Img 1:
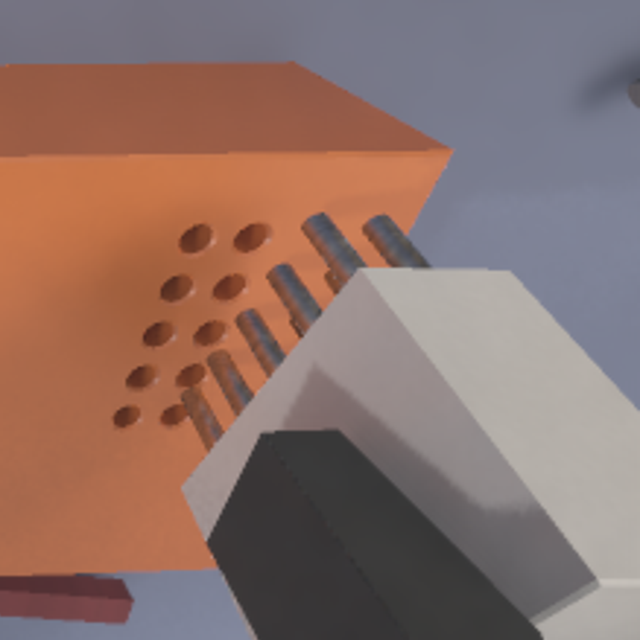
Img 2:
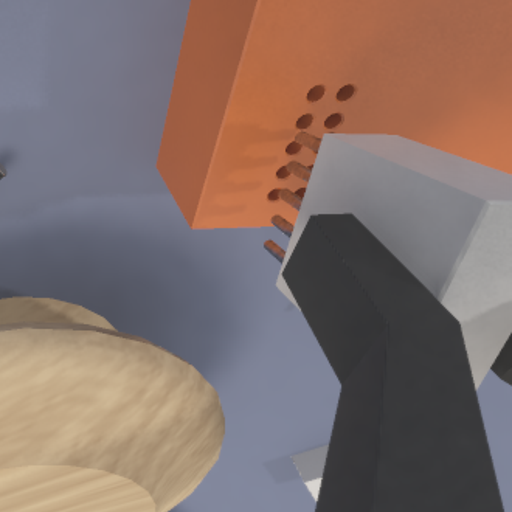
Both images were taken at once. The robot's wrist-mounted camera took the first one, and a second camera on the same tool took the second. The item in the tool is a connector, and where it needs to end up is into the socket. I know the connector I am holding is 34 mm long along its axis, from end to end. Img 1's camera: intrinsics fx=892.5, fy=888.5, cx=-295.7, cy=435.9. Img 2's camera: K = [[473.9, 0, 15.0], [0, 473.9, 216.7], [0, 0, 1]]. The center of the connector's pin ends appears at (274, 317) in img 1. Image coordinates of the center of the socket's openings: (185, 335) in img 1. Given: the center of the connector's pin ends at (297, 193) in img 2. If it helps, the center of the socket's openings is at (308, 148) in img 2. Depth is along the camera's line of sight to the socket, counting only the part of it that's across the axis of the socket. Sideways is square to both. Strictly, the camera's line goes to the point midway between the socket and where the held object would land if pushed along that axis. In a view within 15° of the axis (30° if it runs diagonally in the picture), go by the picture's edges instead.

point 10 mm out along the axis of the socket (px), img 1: (238, 397)
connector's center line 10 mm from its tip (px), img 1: (328, 403)
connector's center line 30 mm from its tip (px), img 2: (448, 290)
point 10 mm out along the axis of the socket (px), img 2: (342, 178)
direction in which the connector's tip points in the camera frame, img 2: [-0.06, -0.43, 0.90]
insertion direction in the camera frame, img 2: [-0.06, -0.60, 0.80]
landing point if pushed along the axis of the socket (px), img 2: (280, 175)
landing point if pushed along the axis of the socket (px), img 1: (239, 283)

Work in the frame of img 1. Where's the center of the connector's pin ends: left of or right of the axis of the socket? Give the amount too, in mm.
right, 6.3 mm

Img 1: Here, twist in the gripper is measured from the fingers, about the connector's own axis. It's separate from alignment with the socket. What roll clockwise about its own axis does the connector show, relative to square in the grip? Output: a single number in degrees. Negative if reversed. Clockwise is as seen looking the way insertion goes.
2

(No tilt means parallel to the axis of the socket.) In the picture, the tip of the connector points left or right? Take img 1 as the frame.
right

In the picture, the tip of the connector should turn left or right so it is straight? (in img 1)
left

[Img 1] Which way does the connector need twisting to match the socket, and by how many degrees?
Counterclockwise, 3°

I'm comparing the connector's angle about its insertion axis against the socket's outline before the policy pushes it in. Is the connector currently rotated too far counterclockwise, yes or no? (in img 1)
No.

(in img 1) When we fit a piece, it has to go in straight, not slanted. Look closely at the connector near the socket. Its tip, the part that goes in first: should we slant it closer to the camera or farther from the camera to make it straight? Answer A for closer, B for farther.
B

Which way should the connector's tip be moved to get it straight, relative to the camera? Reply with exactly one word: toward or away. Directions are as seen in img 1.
away
